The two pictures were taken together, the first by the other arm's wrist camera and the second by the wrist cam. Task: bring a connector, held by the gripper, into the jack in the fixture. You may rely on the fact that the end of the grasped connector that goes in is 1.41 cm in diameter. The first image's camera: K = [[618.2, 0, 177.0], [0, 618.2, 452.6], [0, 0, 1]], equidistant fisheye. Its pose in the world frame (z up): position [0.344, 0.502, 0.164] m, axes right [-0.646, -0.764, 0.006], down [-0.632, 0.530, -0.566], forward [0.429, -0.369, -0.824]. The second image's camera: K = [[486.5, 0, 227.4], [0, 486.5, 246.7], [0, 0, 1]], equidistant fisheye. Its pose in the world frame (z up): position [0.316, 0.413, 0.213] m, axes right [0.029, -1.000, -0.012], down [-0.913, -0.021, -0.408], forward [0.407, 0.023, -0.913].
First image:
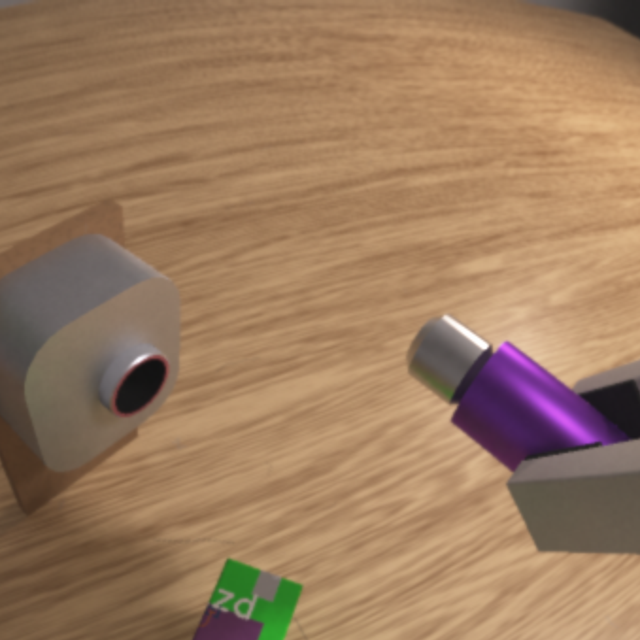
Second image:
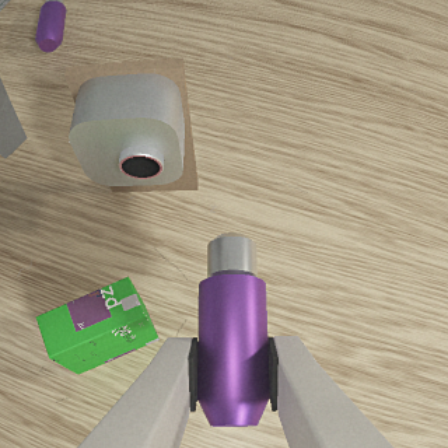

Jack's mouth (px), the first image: (141, 386)
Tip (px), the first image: (421, 338)
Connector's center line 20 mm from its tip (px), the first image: (505, 401)
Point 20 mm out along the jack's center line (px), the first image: (204, 441)
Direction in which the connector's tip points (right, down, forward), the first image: [-0.67, -0.62, 0.41]
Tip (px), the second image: (231, 239)
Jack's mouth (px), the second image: (140, 167)
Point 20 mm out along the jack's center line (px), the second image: (137, 213)
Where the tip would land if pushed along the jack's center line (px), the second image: (229, 122)
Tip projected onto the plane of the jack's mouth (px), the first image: (256, 232)
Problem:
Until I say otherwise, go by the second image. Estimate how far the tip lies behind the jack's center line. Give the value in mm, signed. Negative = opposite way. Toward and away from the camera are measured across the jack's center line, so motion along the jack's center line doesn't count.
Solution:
-29
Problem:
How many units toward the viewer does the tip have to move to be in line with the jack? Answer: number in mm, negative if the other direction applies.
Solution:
-29
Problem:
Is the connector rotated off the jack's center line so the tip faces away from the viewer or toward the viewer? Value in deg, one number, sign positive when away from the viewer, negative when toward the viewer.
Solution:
-1
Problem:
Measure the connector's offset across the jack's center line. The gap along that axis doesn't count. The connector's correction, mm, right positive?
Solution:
-31 mm
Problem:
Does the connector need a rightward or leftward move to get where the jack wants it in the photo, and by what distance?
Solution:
Leftward, 31 mm
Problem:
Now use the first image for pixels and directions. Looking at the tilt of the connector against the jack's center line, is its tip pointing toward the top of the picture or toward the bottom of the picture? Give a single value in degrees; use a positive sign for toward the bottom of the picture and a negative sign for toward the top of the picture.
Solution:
-1
